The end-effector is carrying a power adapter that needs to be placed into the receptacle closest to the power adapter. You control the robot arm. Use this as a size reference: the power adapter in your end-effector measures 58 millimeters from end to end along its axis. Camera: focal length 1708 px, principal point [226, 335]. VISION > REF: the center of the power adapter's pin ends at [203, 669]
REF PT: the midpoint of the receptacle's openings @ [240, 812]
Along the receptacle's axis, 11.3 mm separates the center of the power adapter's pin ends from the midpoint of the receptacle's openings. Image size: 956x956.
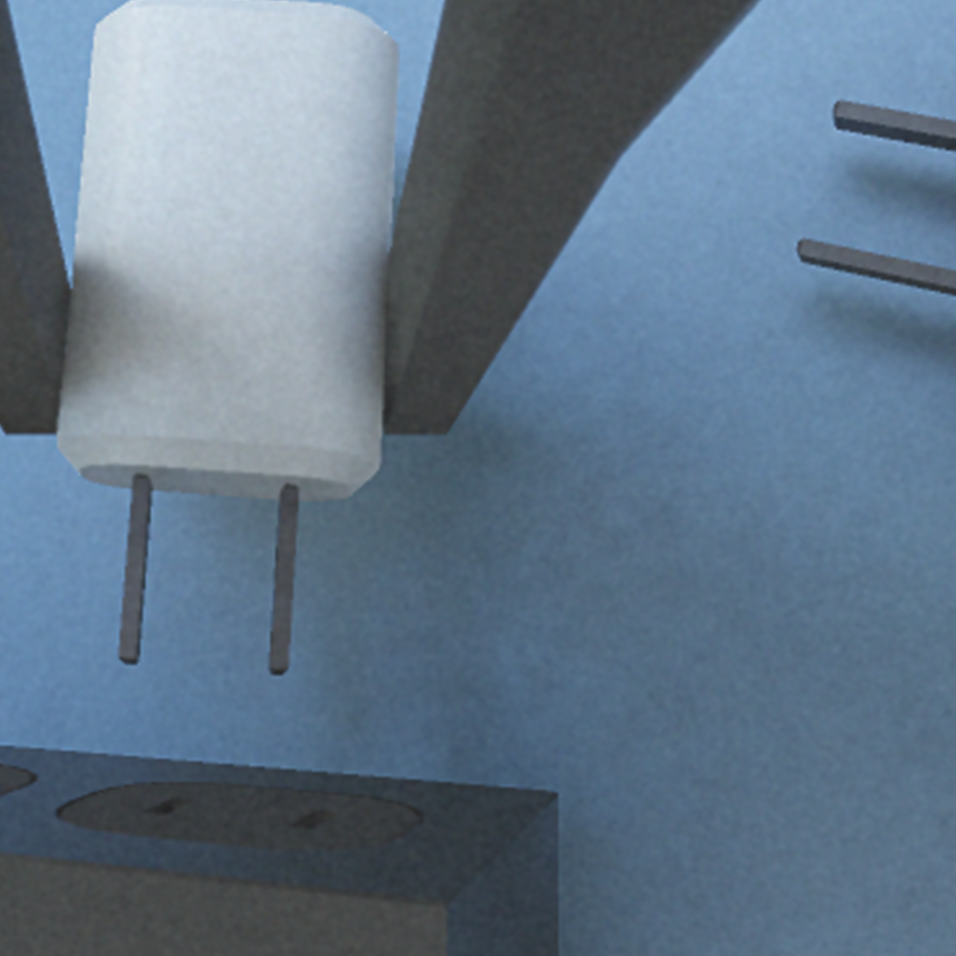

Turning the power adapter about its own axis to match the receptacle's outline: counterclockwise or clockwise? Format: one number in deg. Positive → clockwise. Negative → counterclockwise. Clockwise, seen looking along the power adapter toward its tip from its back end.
+21
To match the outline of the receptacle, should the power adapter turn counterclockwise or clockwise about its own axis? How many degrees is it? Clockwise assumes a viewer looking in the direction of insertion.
21° clockwise
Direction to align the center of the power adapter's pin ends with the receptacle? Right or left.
right
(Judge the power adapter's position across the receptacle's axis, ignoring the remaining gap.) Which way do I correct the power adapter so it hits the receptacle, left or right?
right
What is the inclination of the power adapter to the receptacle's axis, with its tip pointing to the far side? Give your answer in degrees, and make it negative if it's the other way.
-9
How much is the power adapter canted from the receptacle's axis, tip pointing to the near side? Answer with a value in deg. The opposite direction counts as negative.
+9
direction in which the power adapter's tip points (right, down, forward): [-0.07, 0.97, -0.23]
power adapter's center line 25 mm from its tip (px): [223, 380]
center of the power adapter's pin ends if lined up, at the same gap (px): [242, 674]
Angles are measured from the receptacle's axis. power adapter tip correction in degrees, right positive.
3
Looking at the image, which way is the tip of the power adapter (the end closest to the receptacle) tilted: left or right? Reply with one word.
left
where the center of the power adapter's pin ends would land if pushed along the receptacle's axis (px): [200, 805]
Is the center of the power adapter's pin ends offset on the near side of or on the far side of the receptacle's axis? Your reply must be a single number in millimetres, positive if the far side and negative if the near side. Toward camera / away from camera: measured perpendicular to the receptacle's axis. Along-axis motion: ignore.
+2.7
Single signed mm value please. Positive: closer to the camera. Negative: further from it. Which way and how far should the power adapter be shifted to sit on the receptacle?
2.7
